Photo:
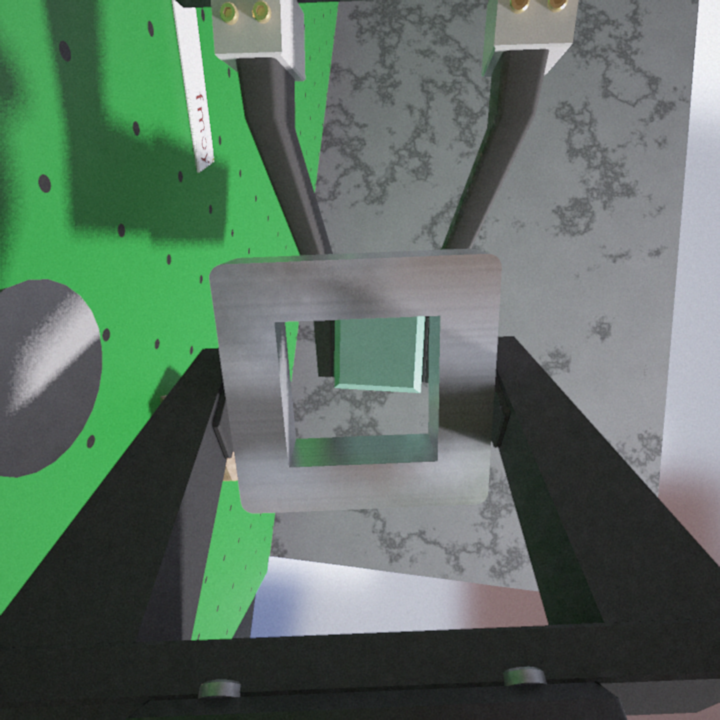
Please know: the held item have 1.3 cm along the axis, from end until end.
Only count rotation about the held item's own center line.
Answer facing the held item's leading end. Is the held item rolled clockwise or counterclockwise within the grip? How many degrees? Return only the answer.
0 deg
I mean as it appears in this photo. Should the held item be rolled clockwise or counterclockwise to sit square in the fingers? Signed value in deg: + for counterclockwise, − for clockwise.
0
